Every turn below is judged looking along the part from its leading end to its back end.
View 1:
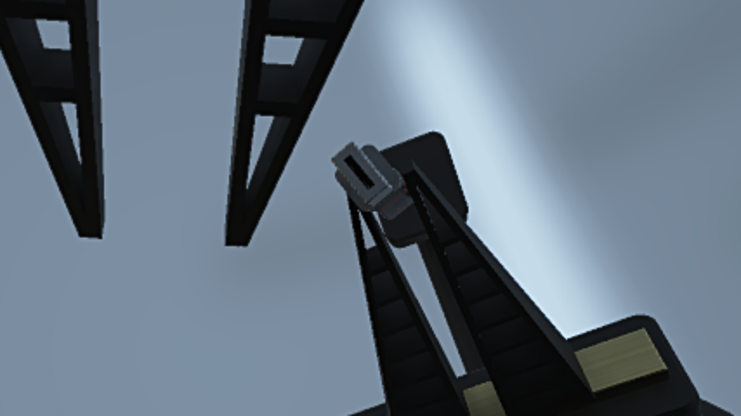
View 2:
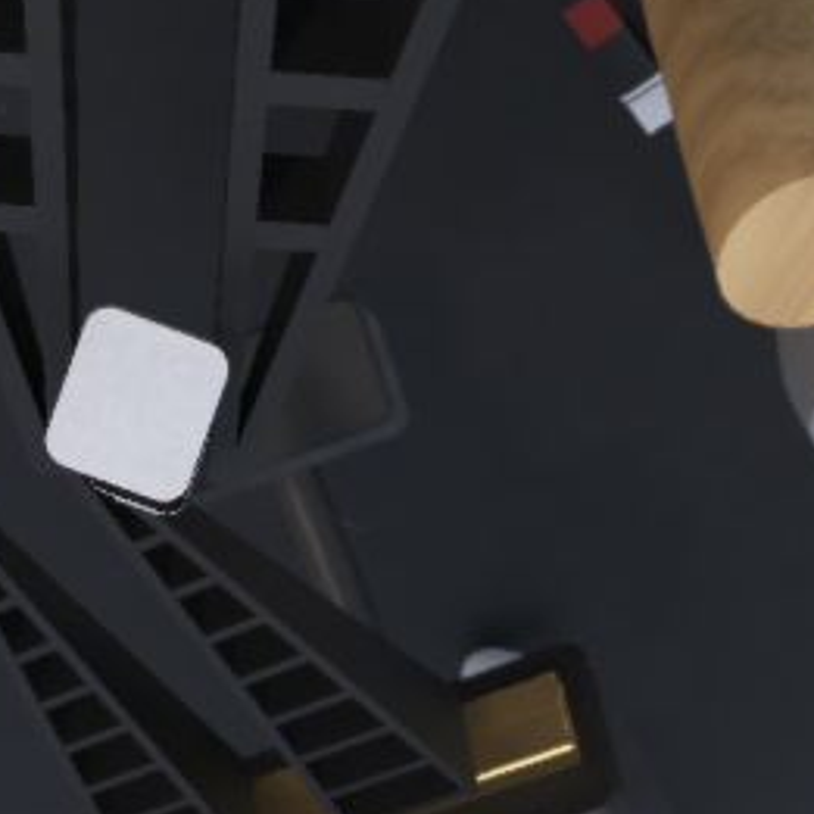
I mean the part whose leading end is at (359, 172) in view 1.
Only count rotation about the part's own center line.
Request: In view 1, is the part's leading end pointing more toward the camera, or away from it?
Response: Toward
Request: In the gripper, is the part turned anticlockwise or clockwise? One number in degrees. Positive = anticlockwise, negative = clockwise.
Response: +17
